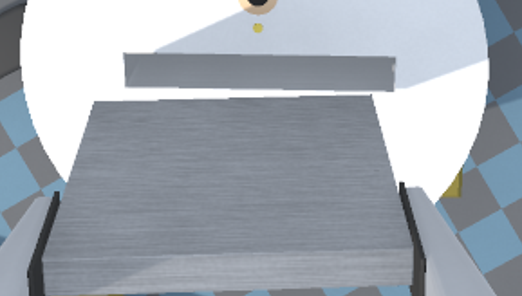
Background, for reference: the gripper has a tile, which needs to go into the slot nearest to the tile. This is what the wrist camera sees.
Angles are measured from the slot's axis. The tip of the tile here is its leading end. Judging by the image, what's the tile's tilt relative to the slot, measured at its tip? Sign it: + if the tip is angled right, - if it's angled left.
-5°

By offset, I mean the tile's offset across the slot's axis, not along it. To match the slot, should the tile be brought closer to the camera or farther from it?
Closer

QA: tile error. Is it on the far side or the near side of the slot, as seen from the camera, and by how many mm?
Far side, 4.2 mm

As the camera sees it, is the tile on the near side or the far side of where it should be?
the far side

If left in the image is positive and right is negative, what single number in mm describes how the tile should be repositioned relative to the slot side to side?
-3.2 mm
